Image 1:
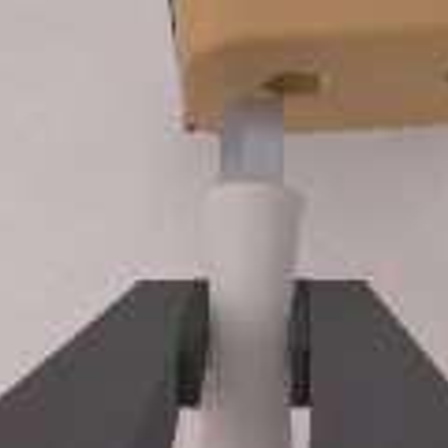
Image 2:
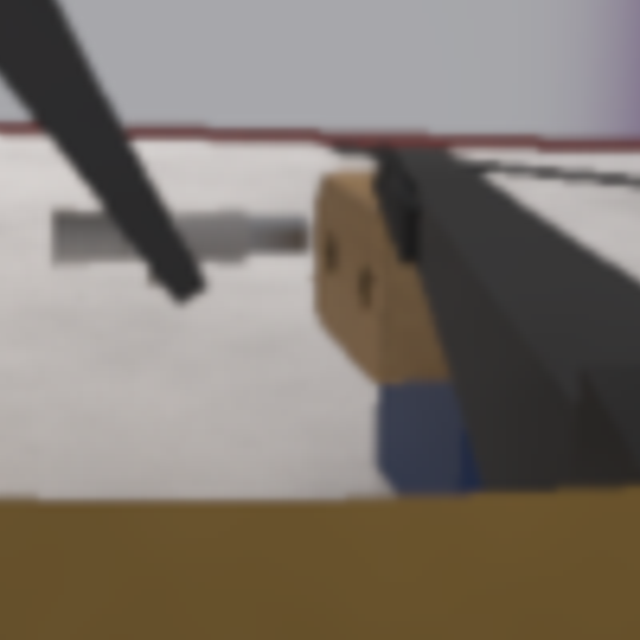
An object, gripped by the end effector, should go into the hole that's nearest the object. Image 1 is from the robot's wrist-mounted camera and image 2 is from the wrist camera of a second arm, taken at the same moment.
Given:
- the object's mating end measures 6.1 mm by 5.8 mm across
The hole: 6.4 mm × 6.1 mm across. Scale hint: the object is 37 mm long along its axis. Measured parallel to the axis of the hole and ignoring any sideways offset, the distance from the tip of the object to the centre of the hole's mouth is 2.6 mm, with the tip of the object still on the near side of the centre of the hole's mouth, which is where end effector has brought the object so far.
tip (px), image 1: x=256, y=107
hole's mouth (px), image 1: x=293, y=86
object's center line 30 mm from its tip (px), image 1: x=246, y=425
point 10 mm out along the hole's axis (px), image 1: x=301, y=186
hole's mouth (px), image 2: x=330, y=253
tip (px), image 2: x=307, y=236
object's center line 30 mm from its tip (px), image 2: x=99, y=237
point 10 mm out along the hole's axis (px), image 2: x=262, y=256
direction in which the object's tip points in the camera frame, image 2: [1.00, 0.00, 0.08]
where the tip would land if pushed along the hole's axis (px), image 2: x=324, y=235
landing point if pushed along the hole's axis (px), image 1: x=254, y=81
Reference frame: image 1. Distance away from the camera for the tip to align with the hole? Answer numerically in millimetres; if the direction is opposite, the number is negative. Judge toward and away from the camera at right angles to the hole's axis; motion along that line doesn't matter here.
2
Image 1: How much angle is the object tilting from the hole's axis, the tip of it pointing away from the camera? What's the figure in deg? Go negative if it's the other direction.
0.3
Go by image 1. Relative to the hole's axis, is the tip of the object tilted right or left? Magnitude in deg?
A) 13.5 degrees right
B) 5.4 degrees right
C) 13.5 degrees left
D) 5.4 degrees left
B
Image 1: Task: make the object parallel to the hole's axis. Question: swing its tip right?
no
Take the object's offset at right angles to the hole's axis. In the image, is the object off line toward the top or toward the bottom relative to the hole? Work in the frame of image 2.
Toward the top
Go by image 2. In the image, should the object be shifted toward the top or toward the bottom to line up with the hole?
Toward the bottom
